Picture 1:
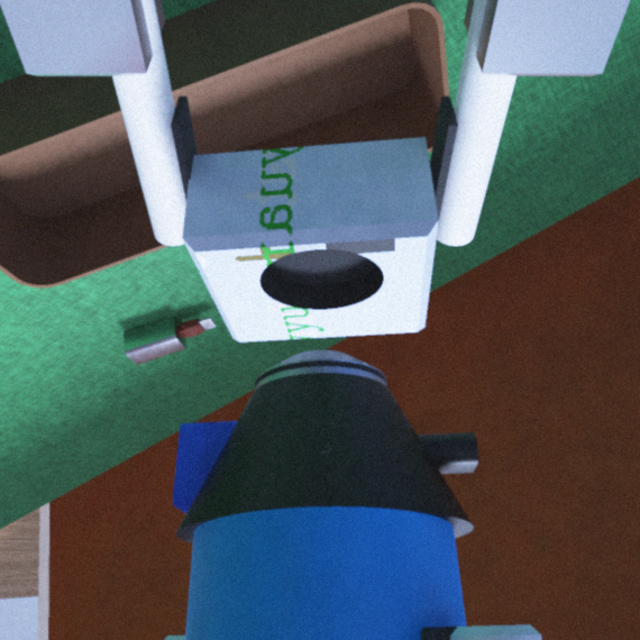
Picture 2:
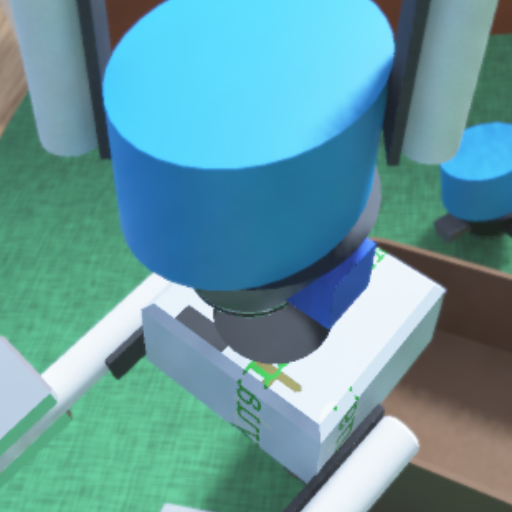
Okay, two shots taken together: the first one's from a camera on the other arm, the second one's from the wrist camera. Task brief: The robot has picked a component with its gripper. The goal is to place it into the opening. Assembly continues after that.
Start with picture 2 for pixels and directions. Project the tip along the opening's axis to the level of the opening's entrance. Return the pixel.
x=246, y=339

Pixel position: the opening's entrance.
x=273, y=311

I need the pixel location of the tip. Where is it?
x=247, y=278

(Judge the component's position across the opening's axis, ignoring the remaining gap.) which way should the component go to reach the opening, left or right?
right

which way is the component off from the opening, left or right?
left

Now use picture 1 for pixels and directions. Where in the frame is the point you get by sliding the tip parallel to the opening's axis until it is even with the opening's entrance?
x=317, y=259

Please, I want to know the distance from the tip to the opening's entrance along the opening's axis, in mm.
21

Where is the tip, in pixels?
x=320, y=363

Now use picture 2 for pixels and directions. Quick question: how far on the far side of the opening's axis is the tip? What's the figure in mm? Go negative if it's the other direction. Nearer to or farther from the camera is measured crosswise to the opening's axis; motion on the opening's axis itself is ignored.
-7

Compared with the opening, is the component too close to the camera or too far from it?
Too close

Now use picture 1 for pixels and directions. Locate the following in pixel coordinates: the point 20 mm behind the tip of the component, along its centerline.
x=323, y=485

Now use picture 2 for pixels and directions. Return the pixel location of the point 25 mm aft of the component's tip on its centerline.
x=249, y=190

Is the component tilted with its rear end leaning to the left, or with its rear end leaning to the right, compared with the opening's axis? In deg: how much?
0 deg

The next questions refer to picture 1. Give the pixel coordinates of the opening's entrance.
x=321, y=282

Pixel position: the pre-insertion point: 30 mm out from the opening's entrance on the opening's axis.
x=326, y=430

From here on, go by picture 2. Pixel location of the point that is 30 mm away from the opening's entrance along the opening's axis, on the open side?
x=278, y=219
